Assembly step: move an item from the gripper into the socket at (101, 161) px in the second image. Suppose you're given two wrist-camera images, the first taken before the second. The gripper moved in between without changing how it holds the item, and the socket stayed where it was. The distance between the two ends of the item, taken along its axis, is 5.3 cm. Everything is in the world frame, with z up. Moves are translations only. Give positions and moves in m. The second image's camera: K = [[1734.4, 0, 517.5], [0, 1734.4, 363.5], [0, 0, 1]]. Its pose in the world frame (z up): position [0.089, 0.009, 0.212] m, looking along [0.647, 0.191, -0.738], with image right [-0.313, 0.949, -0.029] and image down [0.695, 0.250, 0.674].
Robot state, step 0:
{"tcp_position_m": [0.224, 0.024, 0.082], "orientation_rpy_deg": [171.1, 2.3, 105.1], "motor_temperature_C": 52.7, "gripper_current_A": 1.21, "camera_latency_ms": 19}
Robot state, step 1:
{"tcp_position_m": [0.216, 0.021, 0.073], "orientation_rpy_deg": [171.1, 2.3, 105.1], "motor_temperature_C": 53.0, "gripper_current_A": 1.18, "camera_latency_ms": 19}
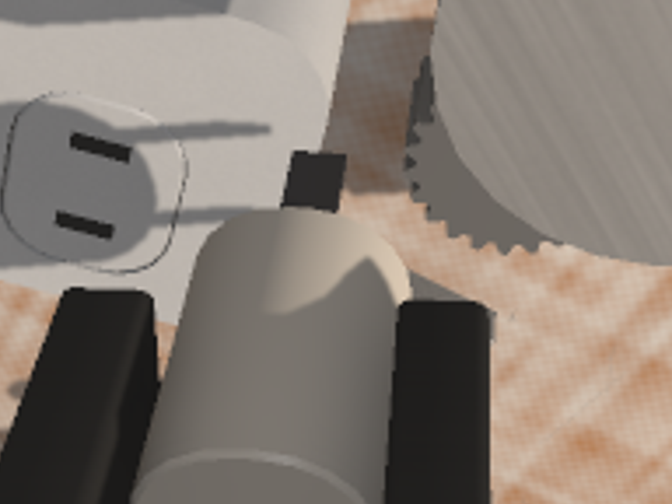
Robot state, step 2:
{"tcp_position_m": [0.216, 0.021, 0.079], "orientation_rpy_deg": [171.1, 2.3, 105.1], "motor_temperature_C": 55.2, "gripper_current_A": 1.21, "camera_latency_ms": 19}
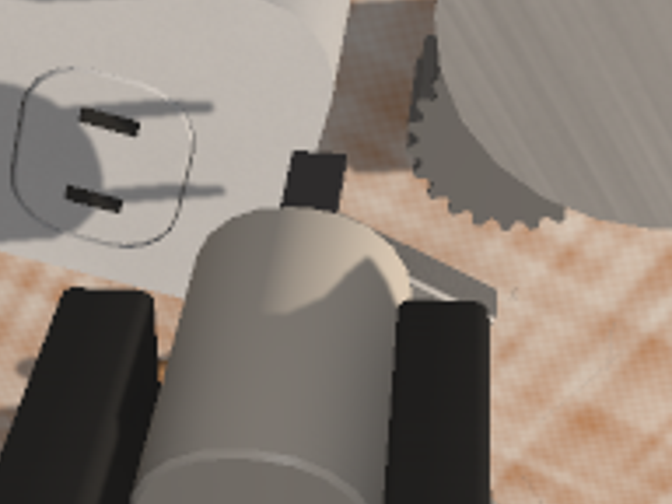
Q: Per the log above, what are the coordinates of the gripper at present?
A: [0.216, 0.021, 0.079]
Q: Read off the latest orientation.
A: [171.1, 2.3, 105.1]
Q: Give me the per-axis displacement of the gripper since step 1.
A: [0.000, 0.000, 0.006]
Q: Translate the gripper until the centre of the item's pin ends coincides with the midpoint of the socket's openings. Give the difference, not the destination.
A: [0.013, -0.027, -0.012]
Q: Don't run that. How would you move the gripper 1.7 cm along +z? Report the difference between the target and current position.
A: [0.000, 0.000, 0.017]
